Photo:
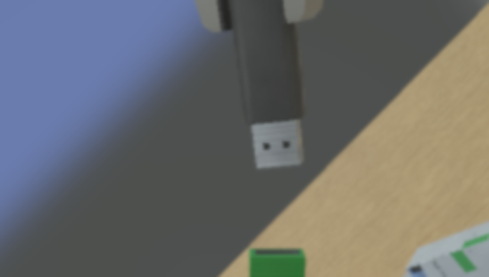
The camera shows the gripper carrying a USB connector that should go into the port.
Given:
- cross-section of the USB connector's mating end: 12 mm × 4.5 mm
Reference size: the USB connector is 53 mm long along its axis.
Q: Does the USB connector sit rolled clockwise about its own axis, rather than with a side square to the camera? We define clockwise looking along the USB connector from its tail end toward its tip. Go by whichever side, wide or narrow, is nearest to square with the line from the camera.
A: Yes

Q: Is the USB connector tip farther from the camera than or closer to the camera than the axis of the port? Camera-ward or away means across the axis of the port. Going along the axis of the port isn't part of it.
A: Farther

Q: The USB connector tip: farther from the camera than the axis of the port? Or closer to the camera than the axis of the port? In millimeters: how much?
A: Farther, 3.3 mm

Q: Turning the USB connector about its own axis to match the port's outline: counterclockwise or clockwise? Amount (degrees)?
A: Counterclockwise, 15°

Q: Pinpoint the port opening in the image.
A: (277, 252)

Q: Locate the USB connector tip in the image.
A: (280, 164)

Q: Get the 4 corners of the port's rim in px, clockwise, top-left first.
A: (254, 249), (298, 249), (300, 254), (255, 254)

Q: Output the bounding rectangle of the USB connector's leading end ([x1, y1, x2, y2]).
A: [256, 161, 303, 168]

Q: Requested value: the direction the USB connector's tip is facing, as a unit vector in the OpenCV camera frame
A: [0.14, 0.91, 0.39]

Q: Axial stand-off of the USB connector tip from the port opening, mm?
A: 23.4 mm

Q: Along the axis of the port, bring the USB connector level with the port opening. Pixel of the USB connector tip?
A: (277, 248)

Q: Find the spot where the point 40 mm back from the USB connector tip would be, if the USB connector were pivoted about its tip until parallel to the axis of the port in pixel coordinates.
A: (285, 3)
